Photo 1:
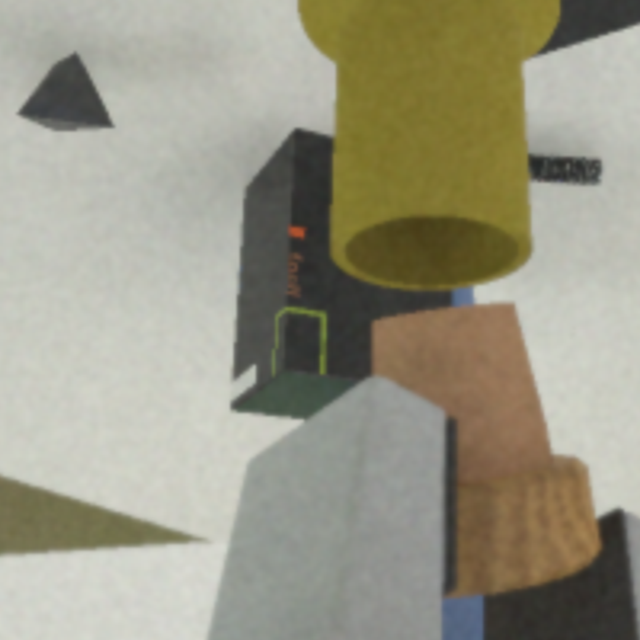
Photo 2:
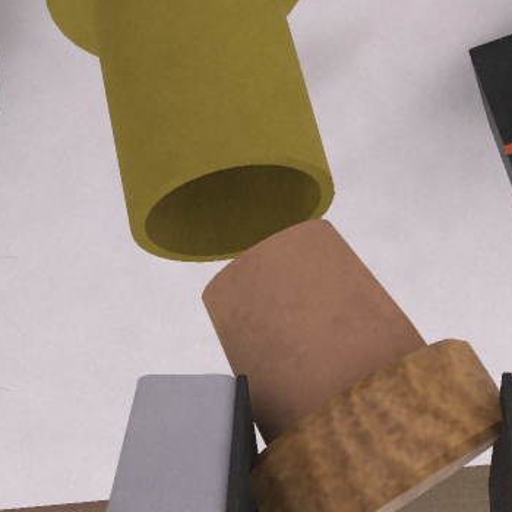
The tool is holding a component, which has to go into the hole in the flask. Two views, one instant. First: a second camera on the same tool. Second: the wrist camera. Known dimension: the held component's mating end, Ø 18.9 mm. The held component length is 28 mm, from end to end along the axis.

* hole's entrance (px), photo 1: [431, 253]
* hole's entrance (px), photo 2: [234, 212]
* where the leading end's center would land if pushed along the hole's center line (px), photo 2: [254, 210]

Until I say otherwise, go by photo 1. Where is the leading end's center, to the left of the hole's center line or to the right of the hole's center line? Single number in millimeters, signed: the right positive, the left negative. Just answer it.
+1.2

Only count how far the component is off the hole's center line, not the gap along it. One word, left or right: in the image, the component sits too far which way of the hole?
right
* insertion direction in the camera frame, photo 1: [-0.02, -0.92, 0.40]

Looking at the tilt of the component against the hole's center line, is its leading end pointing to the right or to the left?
left

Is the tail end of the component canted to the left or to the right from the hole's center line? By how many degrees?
right, 7°
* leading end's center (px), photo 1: [443, 312]
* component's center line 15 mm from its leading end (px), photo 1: [462, 449]
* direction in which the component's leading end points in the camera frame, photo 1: [-0.14, -0.99, 0.10]
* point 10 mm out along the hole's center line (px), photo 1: [432, 339]
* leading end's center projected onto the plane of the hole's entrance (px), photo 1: [442, 259]
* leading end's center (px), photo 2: [267, 261]
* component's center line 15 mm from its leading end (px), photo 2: [340, 383]

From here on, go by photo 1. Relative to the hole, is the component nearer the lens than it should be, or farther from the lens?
Farther

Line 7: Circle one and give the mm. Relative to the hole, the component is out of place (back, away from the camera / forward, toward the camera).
Back, away from the camera, 1.9 mm

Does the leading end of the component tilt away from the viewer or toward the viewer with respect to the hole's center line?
toward

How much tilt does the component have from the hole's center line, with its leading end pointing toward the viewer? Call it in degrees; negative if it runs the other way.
+18
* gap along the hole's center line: 6.3 mm

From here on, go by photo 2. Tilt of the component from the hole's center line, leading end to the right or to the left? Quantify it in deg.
left, 17°

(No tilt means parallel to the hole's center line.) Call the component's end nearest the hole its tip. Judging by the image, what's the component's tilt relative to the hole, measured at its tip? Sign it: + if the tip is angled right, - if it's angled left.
-17°
